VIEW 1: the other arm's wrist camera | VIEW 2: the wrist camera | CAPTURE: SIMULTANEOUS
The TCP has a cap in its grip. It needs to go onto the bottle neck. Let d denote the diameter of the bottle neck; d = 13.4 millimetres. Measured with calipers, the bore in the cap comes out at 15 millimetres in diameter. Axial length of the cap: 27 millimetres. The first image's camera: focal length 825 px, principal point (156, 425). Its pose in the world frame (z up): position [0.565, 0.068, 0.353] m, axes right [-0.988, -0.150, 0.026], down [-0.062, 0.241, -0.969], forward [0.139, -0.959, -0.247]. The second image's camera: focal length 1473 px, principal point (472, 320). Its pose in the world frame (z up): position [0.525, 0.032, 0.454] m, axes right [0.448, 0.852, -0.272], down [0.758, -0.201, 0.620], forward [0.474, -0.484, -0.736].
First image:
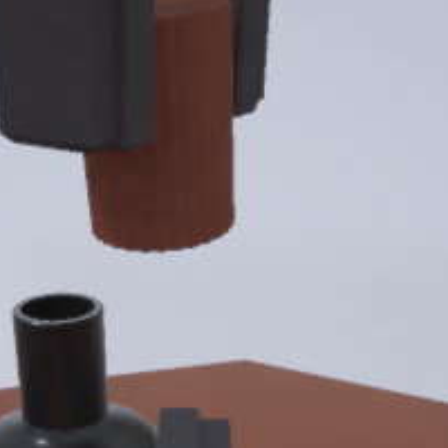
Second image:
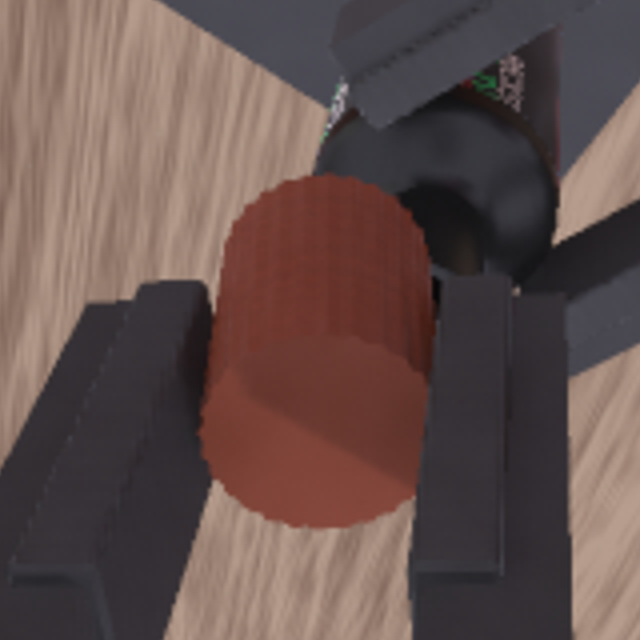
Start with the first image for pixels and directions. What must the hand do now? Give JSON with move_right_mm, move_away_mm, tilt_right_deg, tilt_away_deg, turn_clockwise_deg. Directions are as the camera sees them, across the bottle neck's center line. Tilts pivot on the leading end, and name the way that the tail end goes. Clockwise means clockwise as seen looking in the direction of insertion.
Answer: {"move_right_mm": -15.3, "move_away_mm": 3.1, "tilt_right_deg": 4, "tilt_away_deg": 6, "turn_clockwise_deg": 0}
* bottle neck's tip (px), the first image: (57, 307)
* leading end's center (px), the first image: (163, 223)
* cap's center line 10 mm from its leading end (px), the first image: (158, 150)
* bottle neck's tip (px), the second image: (416, 316)
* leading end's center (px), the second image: (326, 265)
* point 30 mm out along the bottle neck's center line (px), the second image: (388, 499)
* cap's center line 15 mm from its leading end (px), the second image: (324, 353)
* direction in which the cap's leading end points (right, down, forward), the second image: [-0.07, -0.54, 0.84]
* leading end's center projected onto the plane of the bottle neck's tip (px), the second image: (343, 201)
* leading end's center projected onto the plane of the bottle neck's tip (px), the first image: (163, 311)
